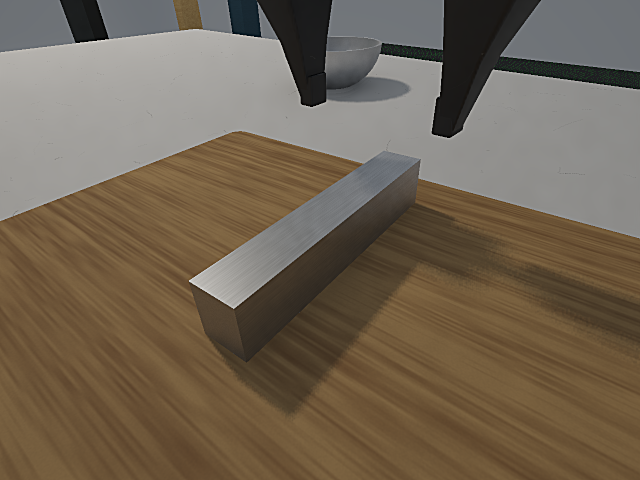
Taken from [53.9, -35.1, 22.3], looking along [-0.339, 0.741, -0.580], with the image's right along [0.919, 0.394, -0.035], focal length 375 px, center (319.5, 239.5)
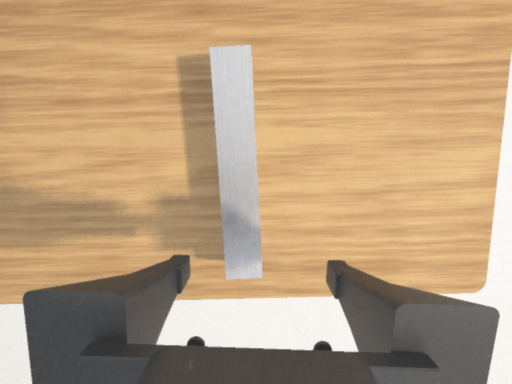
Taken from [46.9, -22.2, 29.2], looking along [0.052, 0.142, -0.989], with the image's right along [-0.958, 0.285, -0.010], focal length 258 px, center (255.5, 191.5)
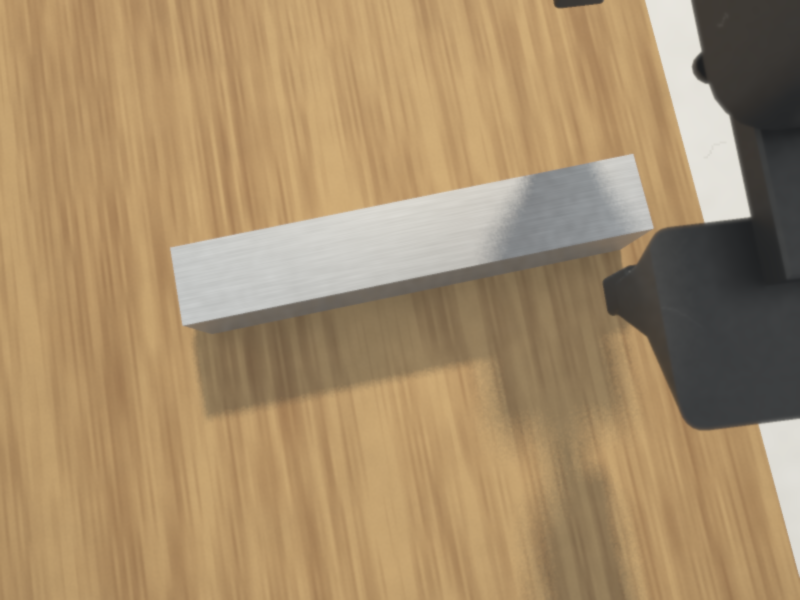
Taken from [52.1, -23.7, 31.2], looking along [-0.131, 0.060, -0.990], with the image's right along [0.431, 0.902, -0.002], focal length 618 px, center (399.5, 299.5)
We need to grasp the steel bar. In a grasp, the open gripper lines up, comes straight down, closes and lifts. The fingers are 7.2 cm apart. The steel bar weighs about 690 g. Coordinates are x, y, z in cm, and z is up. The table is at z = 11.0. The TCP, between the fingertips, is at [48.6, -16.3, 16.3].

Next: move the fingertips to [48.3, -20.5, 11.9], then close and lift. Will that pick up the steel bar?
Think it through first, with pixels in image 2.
Open fingertips: [191, 182] and [298, 185]
Their height above the table: 0.9 cm
Way in: clear.
The fingers overlap it by 1.8 cm from their tips.
Width at the pads: 2.3 cm
Once gripped, the pads press on it about 5° from head-on.
Weight: about 690 g
Center of mass: [239, 168], 1.1 cm horizontally from the middle of where it's gripped
The pads can hold that.
Answer: Yes.
